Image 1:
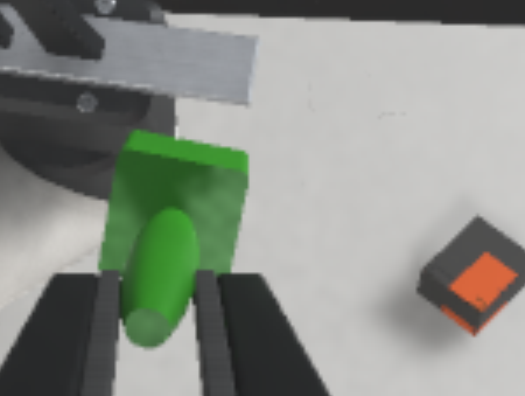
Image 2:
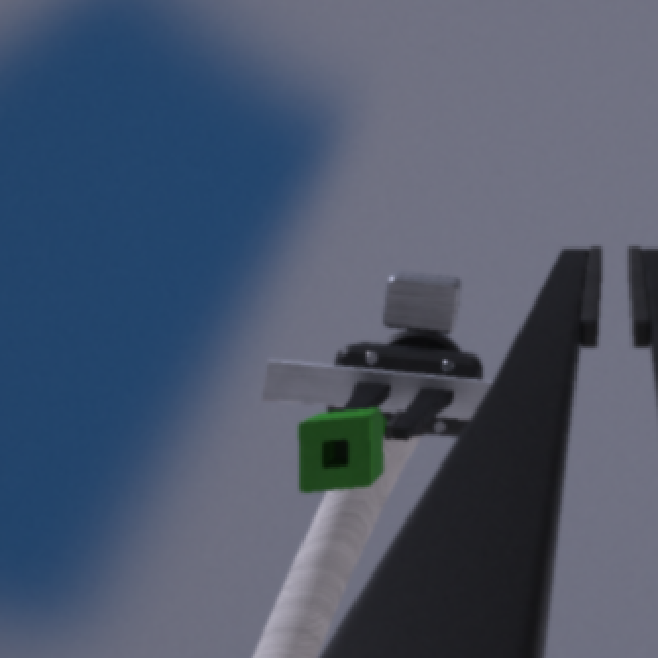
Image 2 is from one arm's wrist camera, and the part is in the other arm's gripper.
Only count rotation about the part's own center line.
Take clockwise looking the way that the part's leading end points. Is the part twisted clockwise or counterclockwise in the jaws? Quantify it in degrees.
clockwise, 10°
